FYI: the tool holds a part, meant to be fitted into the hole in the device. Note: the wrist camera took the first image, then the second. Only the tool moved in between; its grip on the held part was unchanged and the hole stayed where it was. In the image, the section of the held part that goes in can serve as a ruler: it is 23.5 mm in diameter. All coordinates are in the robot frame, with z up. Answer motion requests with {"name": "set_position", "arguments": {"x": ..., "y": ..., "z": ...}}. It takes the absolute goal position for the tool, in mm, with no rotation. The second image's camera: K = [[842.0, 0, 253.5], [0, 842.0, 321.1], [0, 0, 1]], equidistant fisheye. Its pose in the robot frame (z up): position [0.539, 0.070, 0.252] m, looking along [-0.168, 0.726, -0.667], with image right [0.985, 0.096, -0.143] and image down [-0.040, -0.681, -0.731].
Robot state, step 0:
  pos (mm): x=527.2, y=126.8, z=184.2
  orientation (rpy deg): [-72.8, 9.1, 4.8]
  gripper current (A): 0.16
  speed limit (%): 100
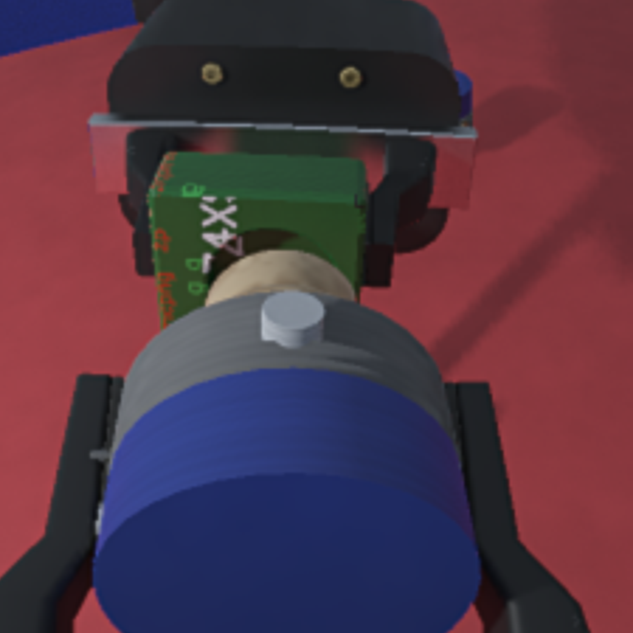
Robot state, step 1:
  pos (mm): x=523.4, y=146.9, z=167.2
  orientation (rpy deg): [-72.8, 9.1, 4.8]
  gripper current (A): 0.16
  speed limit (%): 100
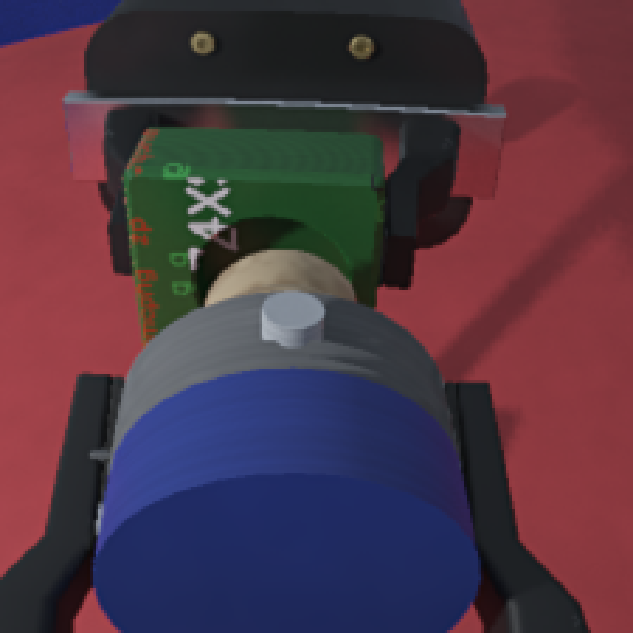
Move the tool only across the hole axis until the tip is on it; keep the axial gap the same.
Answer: {"name": "set_position", "arguments": {"x": 520.9, "y": 146.7, "z": 164.9}}
